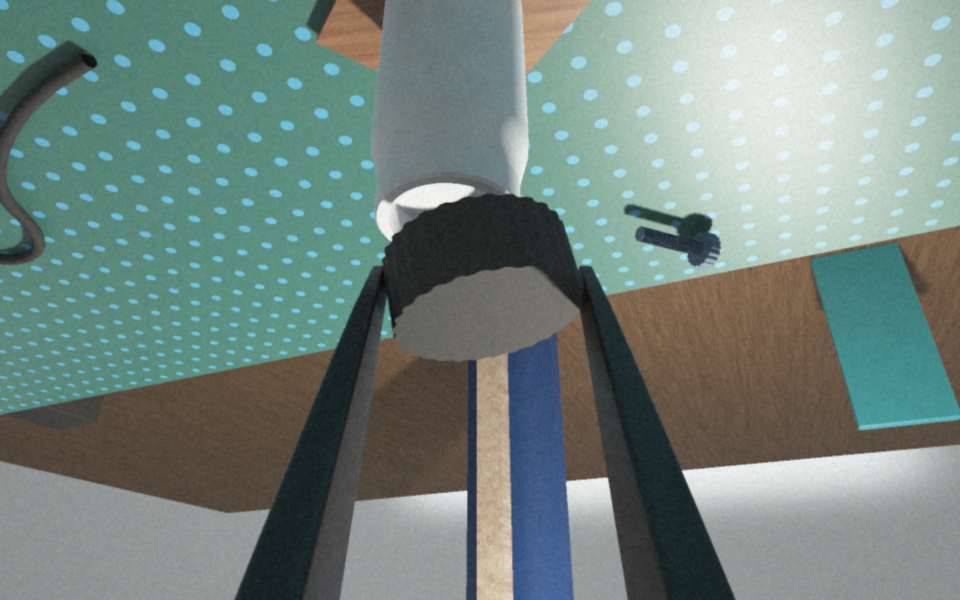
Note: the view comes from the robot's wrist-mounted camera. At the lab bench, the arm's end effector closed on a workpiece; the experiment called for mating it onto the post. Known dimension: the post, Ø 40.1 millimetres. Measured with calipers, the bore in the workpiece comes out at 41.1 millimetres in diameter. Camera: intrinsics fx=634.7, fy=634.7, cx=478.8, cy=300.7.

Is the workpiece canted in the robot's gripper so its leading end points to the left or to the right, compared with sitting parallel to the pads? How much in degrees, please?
11° left

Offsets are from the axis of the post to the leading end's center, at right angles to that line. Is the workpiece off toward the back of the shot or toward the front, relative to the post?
Toward the front

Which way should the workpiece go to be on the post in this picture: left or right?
left

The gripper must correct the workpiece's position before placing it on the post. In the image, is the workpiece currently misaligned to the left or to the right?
To the right

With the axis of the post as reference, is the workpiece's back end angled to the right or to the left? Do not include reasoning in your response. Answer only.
Right
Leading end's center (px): [474, 252]
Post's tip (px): [447, 221]
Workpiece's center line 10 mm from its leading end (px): [482, 286]
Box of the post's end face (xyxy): [377, 176, 518, 258]
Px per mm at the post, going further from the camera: 2.1
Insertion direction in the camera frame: [0.00, -0.88, 0.47]
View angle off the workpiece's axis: 58°
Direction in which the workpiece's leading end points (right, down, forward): [-0.19, -0.86, 0.46]
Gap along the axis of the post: 17 mm
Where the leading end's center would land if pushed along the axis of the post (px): [474, 196]
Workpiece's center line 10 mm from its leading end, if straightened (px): [474, 287]
